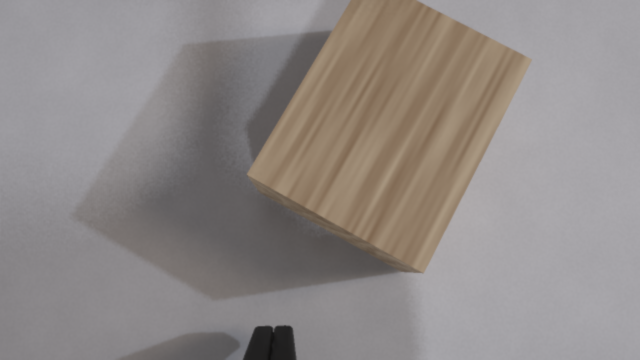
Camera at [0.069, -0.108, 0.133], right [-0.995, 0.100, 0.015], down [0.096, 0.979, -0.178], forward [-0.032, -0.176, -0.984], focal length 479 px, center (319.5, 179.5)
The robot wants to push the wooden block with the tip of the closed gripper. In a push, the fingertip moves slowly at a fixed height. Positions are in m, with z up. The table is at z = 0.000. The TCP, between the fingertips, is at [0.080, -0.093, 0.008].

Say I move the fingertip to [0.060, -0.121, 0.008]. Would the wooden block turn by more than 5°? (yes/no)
no
